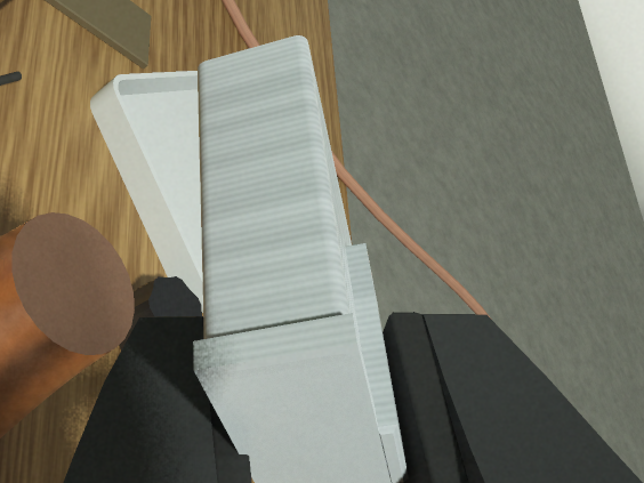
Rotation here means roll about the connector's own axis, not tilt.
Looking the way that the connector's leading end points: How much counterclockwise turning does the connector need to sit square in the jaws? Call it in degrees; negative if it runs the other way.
-19
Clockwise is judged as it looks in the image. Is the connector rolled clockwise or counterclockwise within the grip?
counterclockwise
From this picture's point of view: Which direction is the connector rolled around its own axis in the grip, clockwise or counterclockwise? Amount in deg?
counterclockwise, 19°
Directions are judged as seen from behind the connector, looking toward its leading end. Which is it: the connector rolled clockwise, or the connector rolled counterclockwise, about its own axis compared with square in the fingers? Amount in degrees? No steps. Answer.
counterclockwise, 19°
